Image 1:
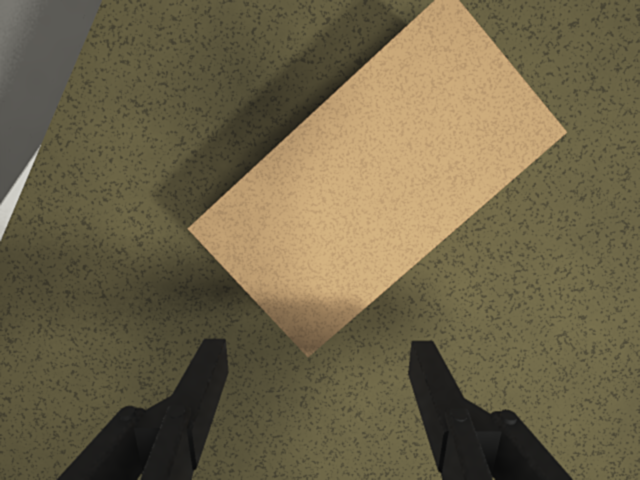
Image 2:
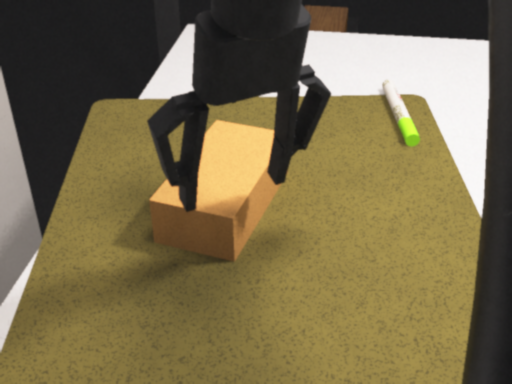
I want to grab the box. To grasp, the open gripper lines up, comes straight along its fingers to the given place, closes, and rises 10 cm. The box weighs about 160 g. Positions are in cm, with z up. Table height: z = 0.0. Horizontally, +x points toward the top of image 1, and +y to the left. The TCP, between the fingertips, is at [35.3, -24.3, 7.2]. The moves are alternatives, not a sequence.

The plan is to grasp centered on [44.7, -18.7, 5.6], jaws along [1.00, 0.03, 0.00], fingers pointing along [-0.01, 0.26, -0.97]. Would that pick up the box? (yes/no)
no

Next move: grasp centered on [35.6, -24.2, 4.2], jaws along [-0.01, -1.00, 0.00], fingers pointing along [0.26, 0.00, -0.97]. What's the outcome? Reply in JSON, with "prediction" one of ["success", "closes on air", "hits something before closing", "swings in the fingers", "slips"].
{"prediction": "slips"}
